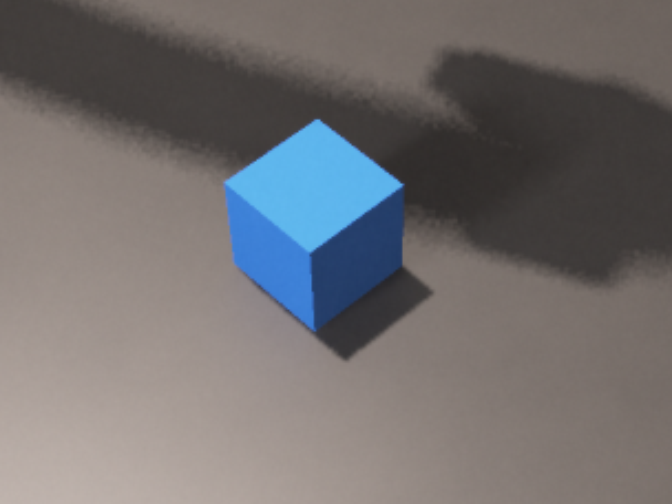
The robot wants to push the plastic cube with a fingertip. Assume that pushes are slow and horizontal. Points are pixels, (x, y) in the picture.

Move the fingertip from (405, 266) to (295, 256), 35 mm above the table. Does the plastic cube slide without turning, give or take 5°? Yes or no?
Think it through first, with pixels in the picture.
In the picture, it goes mostly left.
The center of mass is at (316, 225). Projected to the push's height, it's at (314, 202).
The push's line passes below the center of mass.
Pushing left, below the center of mass, turns it clockwise.
Answer: No
